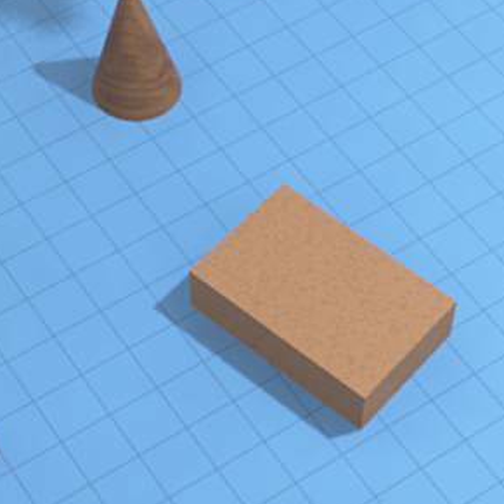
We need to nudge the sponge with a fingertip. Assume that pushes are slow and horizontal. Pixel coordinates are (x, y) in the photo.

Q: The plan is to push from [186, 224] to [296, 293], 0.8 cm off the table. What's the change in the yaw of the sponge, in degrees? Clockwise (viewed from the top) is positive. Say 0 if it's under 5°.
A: 0

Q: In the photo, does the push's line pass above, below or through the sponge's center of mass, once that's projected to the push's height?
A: Through it

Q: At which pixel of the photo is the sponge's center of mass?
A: [321, 303]

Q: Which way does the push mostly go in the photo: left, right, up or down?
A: right
